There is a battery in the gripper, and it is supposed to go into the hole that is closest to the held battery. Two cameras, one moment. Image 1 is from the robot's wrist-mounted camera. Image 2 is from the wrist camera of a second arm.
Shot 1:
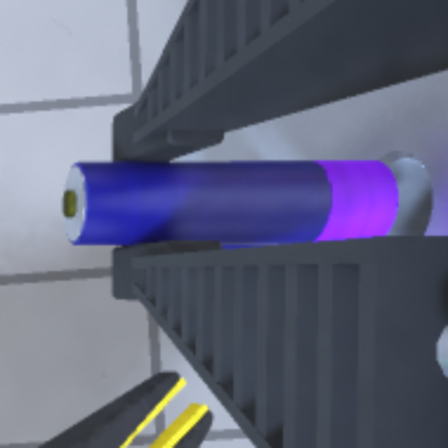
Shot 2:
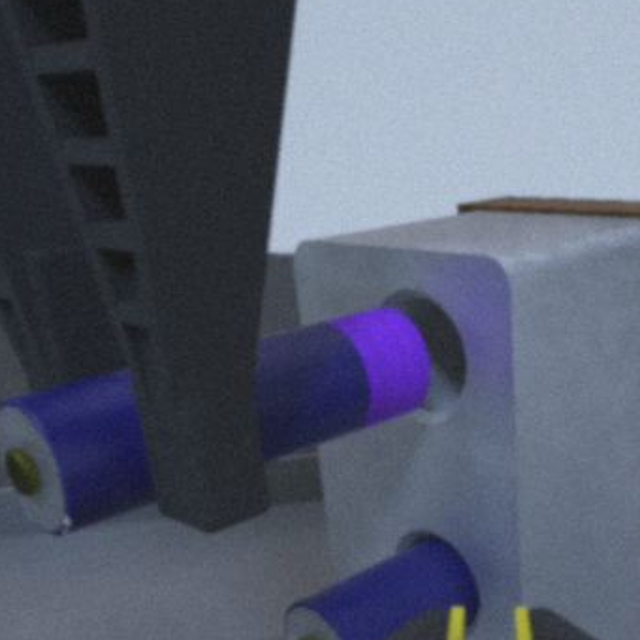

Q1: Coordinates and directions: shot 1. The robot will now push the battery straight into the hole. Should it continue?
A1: Yes. It's lined up and straight, so guide it straight in.
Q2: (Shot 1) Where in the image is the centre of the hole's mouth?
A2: (393, 205)
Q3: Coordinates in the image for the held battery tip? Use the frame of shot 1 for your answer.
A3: (371, 202)
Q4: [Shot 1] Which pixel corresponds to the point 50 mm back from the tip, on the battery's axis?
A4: (73, 204)
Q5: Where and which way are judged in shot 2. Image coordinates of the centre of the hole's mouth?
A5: (417, 358)
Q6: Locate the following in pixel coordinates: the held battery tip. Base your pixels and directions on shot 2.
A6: (394, 360)
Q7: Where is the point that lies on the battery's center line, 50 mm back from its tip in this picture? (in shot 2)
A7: (28, 470)
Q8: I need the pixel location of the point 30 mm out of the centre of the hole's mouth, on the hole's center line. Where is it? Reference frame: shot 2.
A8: (233, 414)
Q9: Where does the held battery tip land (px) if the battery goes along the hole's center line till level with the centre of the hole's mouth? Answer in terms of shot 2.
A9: (415, 354)
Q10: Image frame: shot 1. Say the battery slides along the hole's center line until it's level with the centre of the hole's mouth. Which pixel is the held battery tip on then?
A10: (395, 202)
